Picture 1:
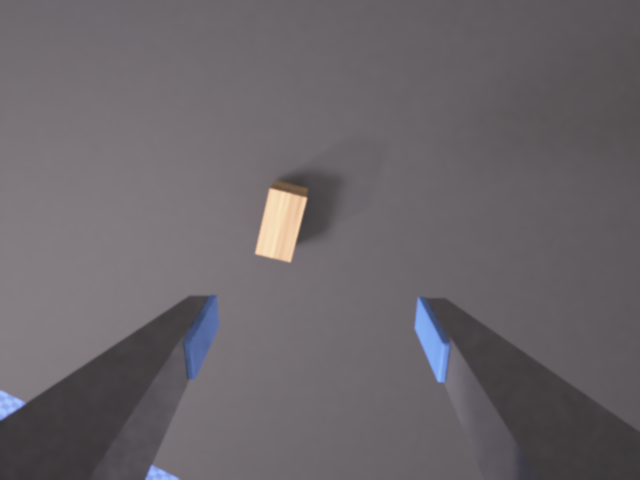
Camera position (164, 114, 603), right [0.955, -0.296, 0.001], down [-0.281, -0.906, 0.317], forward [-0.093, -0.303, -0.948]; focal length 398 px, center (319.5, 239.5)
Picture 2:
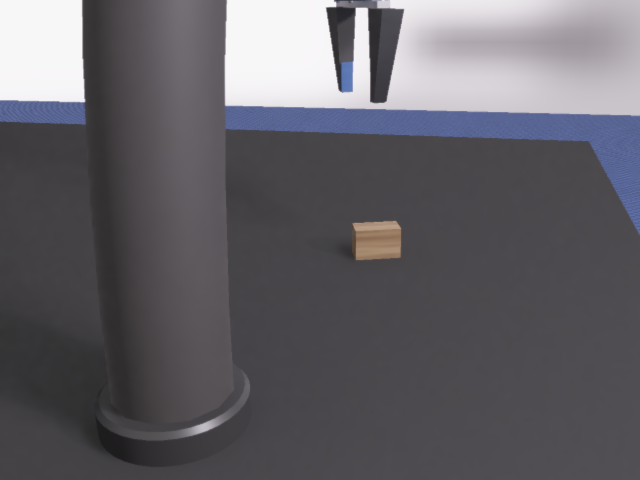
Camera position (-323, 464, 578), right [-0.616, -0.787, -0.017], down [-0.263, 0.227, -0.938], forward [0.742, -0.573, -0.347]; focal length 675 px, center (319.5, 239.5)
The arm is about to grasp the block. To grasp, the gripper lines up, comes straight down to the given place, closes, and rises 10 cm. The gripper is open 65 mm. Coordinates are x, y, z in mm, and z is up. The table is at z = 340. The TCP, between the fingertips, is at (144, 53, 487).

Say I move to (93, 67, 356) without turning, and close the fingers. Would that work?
No

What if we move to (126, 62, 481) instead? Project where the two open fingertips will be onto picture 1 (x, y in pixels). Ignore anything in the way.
(161, 294) and (353, 296)

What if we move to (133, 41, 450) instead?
(224, 300) and (377, 301)

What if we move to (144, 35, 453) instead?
(253, 309) and (407, 310)

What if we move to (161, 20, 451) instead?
(303, 326) and (452, 327)

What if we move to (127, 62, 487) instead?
(157, 299) and (357, 301)

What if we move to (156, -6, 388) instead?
(311, 308) and (418, 309)

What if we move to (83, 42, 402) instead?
(159, 282) and (277, 283)

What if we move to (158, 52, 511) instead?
(245, 345) and (488, 347)
